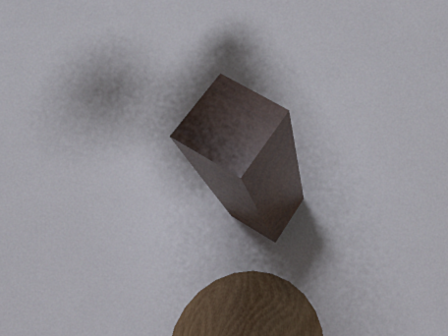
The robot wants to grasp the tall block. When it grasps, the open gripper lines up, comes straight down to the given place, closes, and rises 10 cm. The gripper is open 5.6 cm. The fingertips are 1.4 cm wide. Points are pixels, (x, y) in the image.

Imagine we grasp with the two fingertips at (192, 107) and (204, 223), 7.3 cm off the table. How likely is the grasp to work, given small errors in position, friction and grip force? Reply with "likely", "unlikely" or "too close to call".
unlikely
